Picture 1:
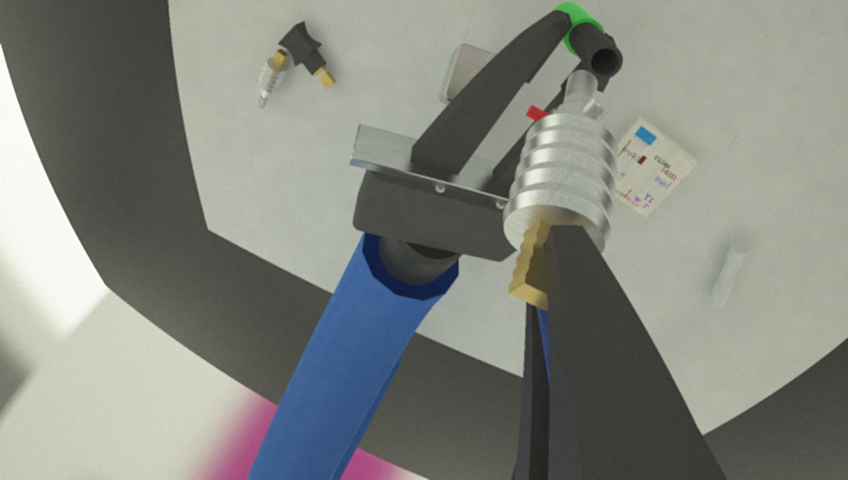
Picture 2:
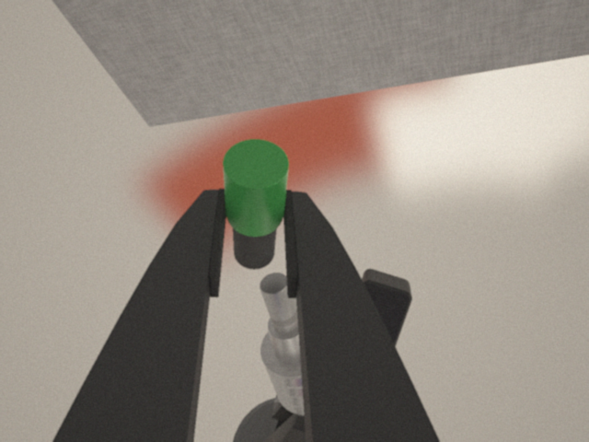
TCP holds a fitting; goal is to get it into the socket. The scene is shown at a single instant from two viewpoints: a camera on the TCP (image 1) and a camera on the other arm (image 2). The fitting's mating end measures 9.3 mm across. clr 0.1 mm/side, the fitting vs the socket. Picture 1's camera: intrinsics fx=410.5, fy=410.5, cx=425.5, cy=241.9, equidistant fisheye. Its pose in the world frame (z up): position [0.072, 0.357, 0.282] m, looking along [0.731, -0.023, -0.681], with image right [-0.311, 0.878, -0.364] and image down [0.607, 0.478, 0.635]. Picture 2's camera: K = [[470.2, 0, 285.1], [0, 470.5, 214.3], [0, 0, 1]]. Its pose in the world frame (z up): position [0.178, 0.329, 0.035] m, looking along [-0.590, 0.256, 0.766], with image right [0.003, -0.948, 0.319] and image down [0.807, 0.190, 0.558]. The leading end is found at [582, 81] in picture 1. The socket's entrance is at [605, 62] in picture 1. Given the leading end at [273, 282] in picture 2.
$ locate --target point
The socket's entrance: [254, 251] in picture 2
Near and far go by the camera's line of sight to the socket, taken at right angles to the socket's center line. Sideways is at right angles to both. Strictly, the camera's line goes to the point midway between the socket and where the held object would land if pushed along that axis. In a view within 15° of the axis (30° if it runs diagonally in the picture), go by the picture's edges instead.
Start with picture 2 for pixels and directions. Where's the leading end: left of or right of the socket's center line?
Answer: Right
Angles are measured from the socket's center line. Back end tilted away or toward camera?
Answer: toward
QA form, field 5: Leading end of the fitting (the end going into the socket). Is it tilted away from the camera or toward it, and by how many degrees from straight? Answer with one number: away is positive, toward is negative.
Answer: 16°
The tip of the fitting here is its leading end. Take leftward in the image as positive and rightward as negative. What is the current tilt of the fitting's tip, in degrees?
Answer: 16°
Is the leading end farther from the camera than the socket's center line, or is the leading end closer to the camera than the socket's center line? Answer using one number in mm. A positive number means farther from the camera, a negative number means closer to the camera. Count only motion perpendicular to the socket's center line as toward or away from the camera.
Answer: -7.6
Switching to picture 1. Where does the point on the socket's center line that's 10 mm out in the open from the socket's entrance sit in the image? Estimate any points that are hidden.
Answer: [616, 76]
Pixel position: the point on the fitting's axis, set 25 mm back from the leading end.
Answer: [574, 133]
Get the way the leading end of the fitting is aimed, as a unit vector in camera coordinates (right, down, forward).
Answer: [0.35, -0.82, 0.46]
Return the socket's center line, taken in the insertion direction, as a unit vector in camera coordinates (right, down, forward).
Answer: [0.00, -0.76, 0.65]
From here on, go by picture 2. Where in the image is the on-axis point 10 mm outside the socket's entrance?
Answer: [253, 267]
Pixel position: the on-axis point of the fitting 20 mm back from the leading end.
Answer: [287, 323]
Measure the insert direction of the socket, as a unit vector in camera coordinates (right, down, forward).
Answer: [0.06, -0.58, -0.81]
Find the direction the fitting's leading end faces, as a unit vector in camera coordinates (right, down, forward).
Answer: [-0.21, -0.77, -0.60]
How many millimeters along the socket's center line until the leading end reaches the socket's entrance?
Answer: 5.4 mm
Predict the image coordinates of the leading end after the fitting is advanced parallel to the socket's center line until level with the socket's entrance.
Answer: [274, 274]
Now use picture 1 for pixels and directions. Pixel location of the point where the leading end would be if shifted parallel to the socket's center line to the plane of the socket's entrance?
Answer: [577, 73]
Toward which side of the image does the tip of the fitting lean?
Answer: Right
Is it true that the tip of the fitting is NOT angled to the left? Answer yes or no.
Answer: yes
